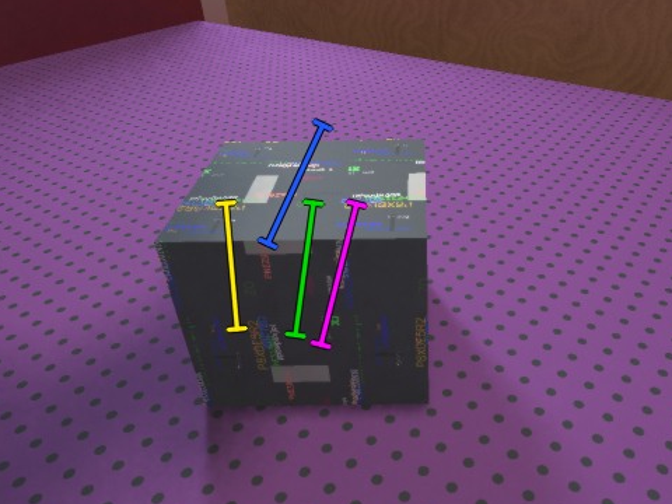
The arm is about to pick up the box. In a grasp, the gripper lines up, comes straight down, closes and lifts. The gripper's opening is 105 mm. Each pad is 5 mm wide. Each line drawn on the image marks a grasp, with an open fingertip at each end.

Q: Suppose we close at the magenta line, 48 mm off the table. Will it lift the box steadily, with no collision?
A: Yes.
